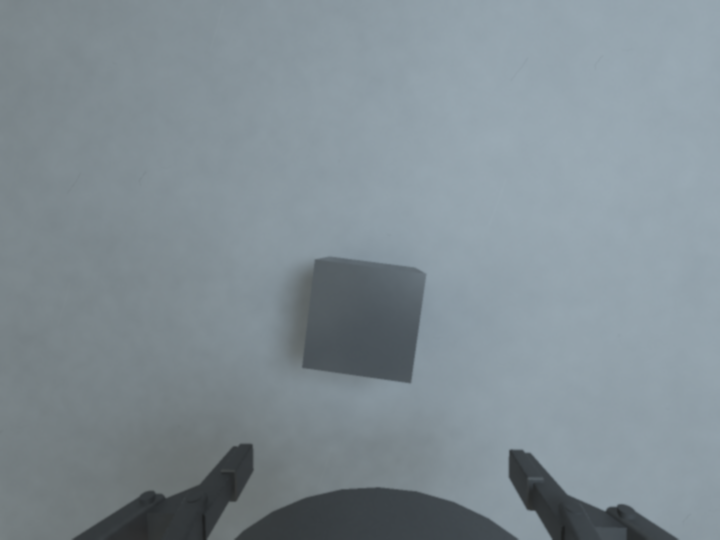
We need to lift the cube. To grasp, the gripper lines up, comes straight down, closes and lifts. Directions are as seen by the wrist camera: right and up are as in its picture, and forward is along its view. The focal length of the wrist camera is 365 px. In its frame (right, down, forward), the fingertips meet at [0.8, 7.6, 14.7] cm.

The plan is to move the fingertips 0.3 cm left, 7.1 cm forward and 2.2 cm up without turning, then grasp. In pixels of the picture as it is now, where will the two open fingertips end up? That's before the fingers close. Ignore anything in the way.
[282, 360] and [453, 361]

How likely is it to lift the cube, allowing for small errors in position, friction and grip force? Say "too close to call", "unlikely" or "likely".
too close to call

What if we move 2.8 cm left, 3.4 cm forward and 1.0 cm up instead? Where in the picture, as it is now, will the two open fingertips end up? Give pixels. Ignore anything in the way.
[218, 403] and [423, 406]

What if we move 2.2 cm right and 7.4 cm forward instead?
[325, 395] and [495, 398]

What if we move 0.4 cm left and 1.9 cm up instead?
[243, 410] and [497, 415]

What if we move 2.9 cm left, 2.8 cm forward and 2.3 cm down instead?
[209, 475] and [422, 480]
